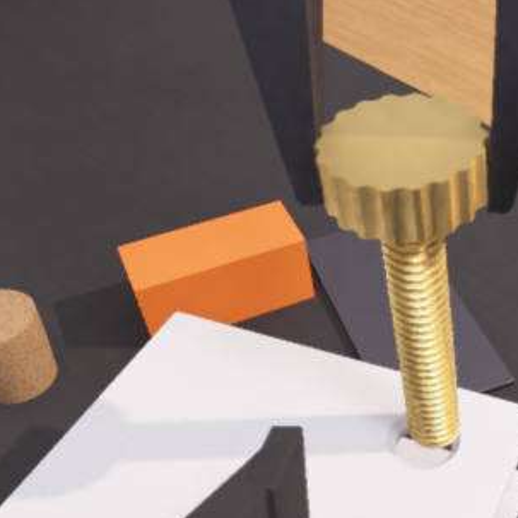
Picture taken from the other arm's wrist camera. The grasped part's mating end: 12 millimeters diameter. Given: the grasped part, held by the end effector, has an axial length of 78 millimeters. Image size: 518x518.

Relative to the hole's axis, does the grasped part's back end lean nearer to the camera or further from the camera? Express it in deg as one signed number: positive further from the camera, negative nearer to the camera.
-1

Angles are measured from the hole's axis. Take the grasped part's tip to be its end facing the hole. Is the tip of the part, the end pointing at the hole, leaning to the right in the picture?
Yes

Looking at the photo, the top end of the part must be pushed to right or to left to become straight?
right

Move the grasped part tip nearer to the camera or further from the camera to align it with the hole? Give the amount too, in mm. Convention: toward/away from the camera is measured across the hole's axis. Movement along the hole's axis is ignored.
2.3 mm nearer

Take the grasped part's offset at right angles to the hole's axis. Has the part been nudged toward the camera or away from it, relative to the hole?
Away from it
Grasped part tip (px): [434, 429]
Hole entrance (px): [423, 439]
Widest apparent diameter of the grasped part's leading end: 50 px
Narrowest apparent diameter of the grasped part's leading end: 39 px
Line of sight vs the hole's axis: 39 deg

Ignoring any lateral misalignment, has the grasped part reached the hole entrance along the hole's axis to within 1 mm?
Yes
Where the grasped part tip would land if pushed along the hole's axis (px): [434, 430]
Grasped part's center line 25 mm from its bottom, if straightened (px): [431, 353]
